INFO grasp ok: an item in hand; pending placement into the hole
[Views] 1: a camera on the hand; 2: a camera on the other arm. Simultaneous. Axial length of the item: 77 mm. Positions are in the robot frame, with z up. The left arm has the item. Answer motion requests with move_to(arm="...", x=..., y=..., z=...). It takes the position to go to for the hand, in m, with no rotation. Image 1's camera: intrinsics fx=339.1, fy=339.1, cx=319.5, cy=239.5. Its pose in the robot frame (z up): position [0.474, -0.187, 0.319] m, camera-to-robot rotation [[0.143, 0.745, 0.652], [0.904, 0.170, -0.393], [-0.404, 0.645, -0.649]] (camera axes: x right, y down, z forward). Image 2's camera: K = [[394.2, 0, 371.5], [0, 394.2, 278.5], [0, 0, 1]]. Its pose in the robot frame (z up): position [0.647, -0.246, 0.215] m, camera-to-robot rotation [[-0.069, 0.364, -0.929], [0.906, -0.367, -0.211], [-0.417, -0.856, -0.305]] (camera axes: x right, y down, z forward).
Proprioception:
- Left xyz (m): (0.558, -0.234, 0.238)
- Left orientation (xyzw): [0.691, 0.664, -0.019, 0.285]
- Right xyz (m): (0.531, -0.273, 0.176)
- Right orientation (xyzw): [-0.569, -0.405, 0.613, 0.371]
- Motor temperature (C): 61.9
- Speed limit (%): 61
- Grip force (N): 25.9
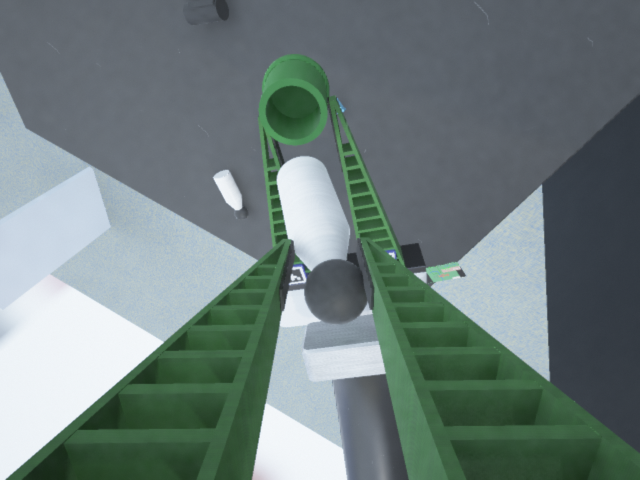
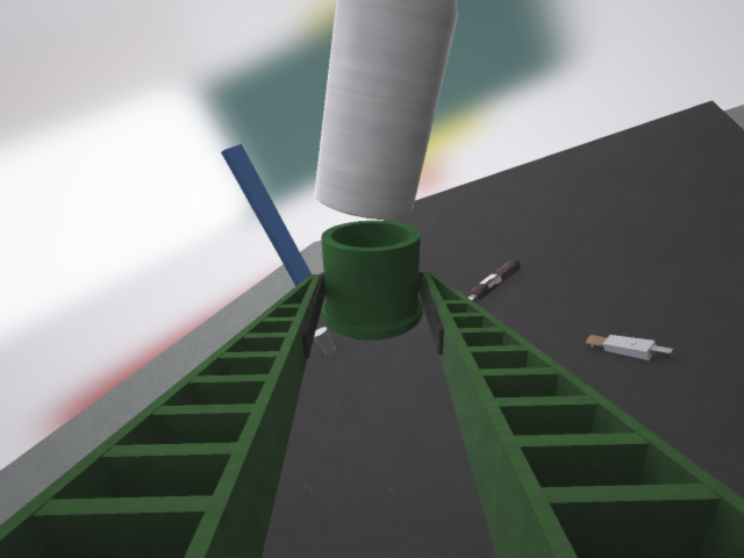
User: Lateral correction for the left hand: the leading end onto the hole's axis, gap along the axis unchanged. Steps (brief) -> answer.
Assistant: Now at (0.558, -0.234, 0.238)
Move by (-0.024, 0.000, 0.001)
x: 0.558 - 0.024 = 0.534
y: -0.234 + 0.000 = -0.234
z: 0.238 + 0.001 = 0.239
So: move_to(arm="left", x=0.534, y=-0.234, z=0.239)
